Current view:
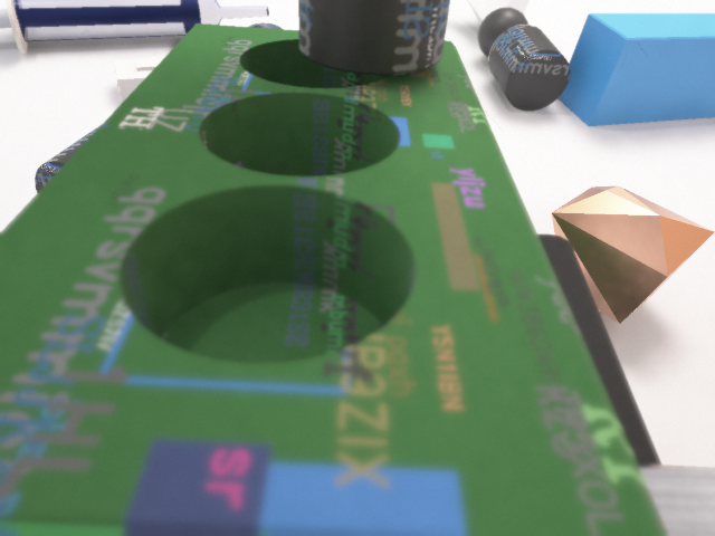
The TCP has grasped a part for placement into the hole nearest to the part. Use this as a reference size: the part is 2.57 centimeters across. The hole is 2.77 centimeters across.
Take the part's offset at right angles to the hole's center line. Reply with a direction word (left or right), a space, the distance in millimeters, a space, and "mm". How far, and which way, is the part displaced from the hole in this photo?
right 10 mm
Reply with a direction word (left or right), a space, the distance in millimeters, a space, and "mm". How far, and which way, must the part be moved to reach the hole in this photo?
left 10 mm
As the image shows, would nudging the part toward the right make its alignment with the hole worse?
Yes
